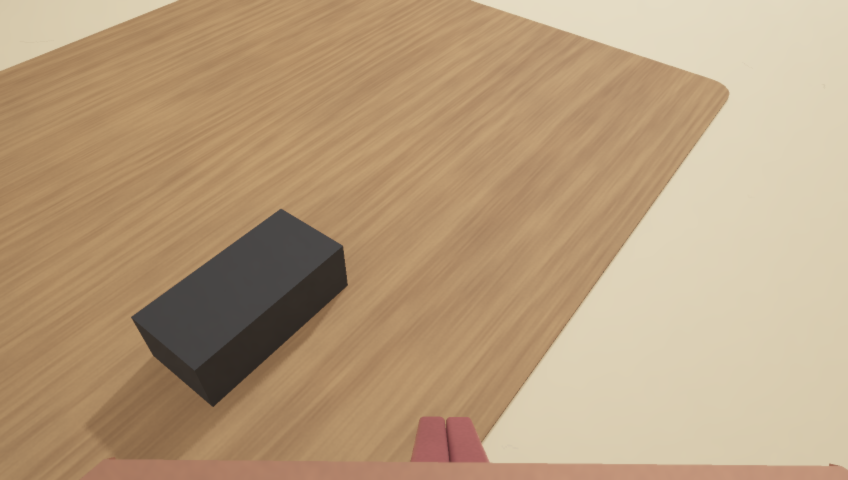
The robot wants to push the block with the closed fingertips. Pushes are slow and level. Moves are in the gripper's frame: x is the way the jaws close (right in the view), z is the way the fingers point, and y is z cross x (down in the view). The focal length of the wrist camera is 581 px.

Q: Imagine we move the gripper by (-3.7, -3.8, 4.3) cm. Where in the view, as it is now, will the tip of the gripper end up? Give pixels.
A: (316, 258)

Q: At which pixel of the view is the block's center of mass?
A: (249, 299)

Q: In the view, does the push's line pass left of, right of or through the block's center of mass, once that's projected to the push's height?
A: Right of it

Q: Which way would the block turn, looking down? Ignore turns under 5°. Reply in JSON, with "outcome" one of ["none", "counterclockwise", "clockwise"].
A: {"outcome": "counterclockwise"}
